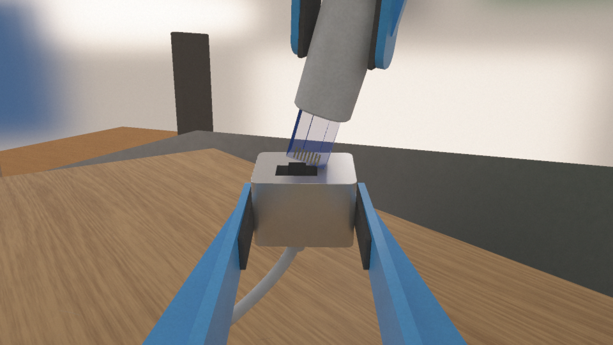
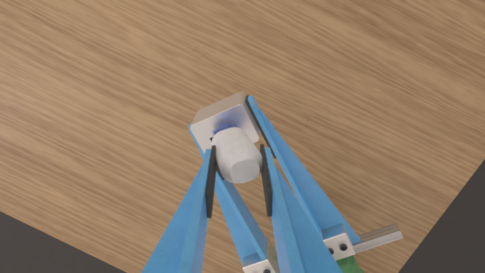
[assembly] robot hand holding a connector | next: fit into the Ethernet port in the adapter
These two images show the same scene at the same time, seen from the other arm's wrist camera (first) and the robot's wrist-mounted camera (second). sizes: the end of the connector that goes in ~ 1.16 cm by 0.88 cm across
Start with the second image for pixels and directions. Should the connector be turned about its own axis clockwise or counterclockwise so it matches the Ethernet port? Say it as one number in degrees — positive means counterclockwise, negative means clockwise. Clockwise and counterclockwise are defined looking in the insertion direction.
11
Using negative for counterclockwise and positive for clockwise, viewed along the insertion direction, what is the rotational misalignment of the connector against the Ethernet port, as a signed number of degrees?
+11°
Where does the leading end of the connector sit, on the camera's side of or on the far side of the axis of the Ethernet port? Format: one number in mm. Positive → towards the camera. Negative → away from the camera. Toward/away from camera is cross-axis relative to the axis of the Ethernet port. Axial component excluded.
4.7
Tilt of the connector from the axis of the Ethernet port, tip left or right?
Left
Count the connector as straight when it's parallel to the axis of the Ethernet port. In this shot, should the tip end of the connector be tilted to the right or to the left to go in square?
It should be tilted to the right.
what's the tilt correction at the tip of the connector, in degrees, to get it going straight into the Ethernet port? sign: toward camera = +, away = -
+11°
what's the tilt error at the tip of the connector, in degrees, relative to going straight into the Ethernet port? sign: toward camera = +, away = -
-11°
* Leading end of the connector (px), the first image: (307,159)
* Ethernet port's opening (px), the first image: (296,170)
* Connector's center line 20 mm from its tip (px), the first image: (327,94)
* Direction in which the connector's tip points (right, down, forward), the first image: [-0.27, 0.87, 0.41]
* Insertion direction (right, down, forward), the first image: [0.00, 0.90, 0.44]
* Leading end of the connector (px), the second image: (224,132)
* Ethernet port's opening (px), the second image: (223,139)
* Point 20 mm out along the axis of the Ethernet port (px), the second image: (219,159)
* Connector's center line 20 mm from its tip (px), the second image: (231,145)
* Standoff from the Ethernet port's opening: 1.8 mm
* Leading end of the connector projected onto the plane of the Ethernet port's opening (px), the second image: (225,131)
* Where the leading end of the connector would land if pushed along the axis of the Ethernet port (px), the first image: (307,165)
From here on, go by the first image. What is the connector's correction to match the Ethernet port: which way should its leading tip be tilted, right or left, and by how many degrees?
Right, 16 degrees
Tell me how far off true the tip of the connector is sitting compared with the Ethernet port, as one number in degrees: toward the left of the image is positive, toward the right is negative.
16°
